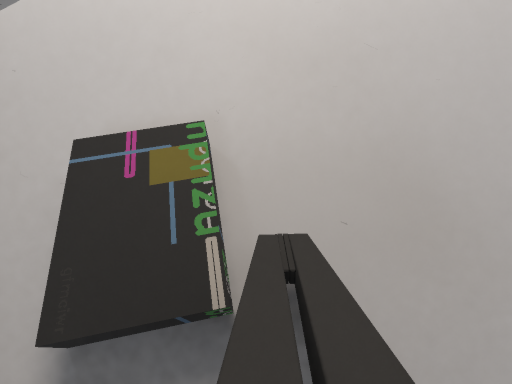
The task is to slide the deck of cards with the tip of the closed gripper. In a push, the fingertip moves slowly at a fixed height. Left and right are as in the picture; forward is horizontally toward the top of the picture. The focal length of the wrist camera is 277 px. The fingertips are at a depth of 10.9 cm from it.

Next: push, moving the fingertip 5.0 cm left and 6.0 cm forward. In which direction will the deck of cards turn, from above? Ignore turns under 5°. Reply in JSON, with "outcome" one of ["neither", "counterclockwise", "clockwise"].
{"outcome": "counterclockwise"}

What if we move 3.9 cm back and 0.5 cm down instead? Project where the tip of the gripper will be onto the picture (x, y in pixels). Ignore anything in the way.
(287, 354)
